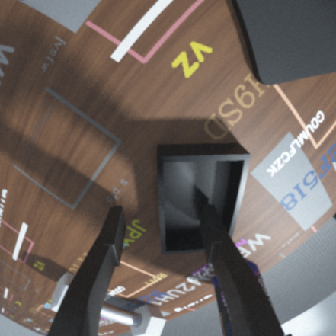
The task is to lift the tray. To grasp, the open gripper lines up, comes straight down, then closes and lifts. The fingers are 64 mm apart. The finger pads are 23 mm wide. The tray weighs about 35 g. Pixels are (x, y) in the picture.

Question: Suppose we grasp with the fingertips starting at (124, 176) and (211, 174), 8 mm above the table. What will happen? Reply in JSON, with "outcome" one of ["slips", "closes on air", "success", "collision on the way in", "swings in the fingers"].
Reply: {"outcome": "success"}
